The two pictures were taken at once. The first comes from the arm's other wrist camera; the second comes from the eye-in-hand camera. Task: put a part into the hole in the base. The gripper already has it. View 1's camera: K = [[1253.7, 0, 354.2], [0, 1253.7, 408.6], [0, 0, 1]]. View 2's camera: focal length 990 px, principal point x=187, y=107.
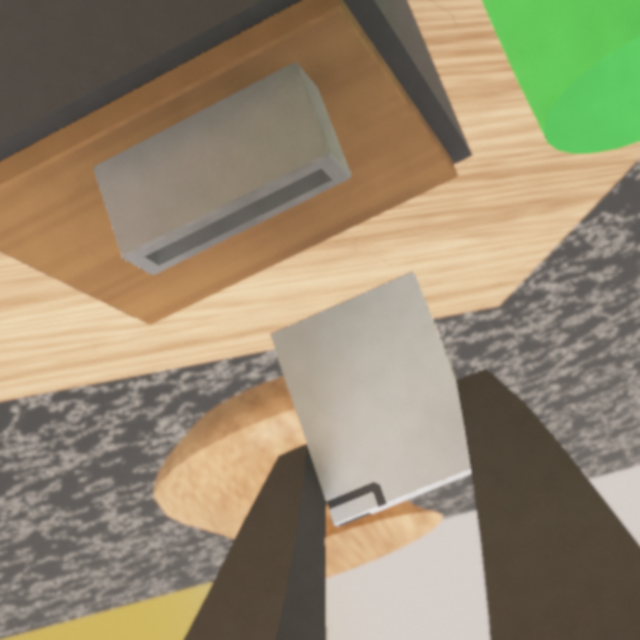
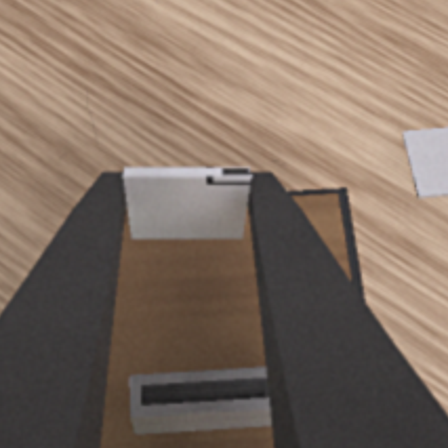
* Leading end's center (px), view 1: x=342, y=304
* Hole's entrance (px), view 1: x=237, y=218
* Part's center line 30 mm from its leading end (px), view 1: x=407, y=483
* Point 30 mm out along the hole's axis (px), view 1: x=312, y=429
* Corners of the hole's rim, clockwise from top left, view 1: x=143, y=256, x=321, y=168, x=332, y=179, x=158, y=265
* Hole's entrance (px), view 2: x=205, y=391
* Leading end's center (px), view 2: x=187, y=234
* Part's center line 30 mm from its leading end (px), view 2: x=187, y=176
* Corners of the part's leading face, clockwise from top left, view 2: x=132, y=229, x=242, y=229, x=242, y=238, x=131, y=238
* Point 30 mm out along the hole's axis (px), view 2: x=207, y=344
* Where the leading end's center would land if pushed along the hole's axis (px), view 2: x=187, y=241
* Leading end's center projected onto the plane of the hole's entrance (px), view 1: x=333, y=280
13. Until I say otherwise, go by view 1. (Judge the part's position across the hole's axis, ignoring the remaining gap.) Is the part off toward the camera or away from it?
away
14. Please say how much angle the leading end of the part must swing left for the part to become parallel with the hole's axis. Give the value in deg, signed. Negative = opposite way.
0.6
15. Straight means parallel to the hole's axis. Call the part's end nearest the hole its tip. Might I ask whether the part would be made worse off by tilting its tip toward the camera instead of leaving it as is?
No
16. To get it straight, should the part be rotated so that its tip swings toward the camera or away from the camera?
Toward the camera
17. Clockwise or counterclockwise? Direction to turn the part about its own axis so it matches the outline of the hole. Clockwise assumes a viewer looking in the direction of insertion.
Counterclockwise
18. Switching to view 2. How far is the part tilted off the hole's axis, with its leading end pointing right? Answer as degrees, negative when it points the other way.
-0.1
